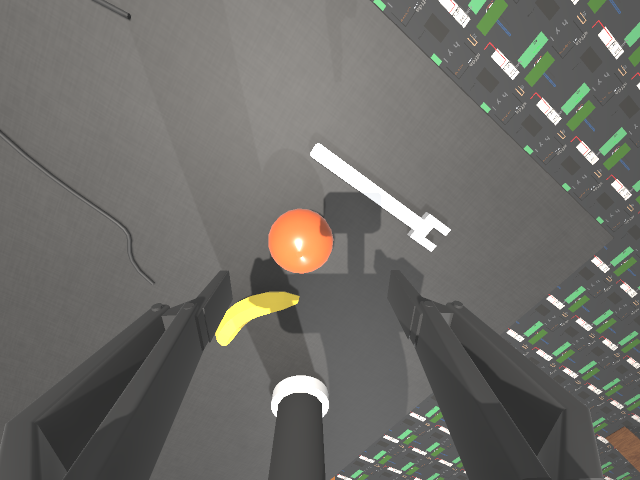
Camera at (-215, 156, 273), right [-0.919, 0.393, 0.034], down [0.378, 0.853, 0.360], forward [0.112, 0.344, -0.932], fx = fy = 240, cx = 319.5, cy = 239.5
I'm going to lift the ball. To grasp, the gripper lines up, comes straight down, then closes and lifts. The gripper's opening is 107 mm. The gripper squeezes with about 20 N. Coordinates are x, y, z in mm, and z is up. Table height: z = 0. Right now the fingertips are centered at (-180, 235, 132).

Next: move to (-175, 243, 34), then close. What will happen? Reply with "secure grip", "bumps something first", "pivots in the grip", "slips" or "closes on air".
secure grip
